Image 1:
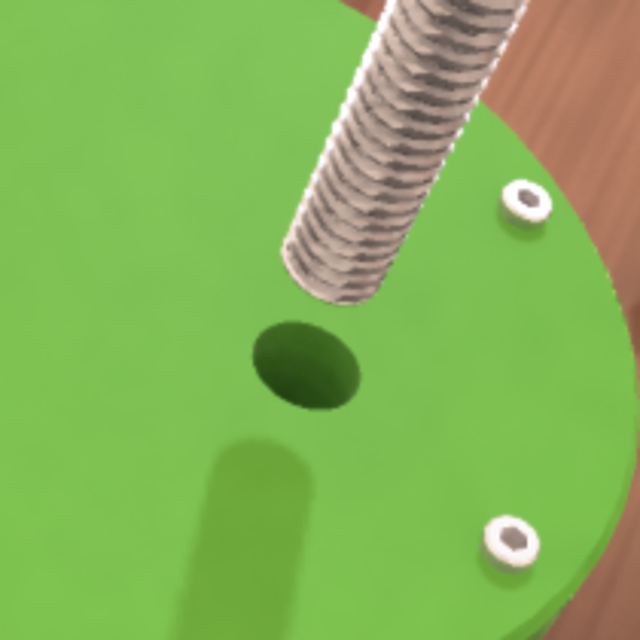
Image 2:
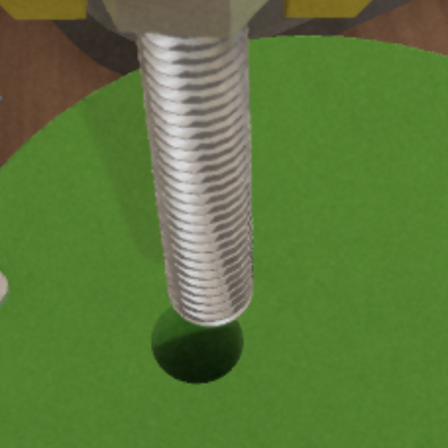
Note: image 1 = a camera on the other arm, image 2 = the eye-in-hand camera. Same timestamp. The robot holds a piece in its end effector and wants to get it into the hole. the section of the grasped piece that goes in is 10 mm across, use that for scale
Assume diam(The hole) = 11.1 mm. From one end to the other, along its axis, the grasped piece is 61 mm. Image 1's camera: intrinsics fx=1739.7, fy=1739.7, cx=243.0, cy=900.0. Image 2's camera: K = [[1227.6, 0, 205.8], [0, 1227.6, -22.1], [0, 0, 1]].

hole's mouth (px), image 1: [306, 365]
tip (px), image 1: [330, 267]
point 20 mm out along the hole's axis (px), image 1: [373, 206]
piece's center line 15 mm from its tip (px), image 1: [391, 140]
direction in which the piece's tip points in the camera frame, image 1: [-0.30, 0.40, 0.86]
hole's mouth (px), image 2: [197, 340]
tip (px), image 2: [210, 289]
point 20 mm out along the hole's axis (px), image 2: [197, 249]
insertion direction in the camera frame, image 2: [-0.01, 0.70, 0.71]
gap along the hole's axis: 11.7 mm
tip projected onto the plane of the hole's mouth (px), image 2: [209, 340]
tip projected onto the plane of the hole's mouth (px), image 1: [294, 356]
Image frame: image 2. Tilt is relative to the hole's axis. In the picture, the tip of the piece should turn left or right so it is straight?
left
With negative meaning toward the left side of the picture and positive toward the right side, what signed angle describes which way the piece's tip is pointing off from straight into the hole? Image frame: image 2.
+2.8°
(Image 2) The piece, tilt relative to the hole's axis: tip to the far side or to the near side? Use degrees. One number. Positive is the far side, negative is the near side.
0.0
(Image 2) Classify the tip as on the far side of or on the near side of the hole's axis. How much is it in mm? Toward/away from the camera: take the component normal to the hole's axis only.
0.0 mm
